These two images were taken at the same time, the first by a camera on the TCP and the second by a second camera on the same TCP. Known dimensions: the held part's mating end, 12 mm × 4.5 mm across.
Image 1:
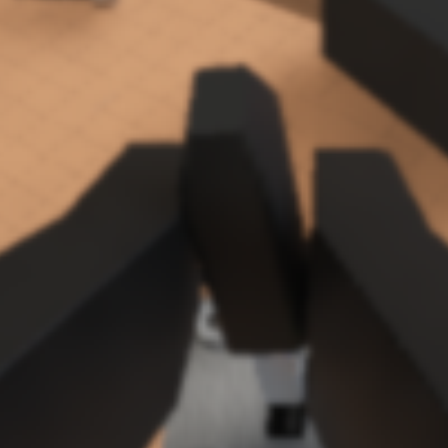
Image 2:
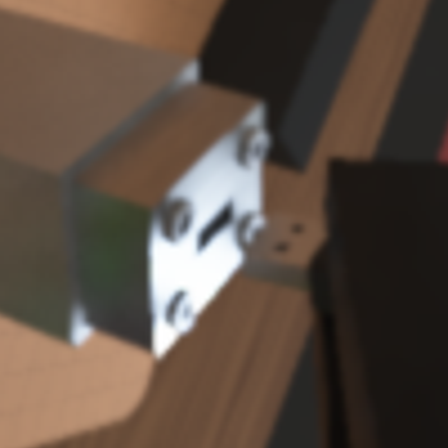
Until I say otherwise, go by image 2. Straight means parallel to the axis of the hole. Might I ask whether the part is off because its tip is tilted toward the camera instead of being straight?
No
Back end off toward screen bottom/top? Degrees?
Toward screen top, 5.7°
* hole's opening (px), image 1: (286, 396)
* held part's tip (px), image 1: (285, 362)
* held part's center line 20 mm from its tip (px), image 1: (257, 255)
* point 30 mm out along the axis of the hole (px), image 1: (282, 238)
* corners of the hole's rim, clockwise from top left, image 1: (268, 355), (307, 356), (305, 438), (264, 438)
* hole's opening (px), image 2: (214, 227)
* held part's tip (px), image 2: (257, 243)
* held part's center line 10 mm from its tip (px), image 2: (317, 256)
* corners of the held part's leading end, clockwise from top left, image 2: (273, 210), (276, 234), (240, 276), (237, 252)
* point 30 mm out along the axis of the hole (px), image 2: (393, 287)
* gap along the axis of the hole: 7.7 mm
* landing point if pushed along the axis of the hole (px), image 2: (213, 228)
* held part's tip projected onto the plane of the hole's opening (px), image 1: (286, 397)
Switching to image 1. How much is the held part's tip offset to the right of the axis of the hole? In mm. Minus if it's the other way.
0.0
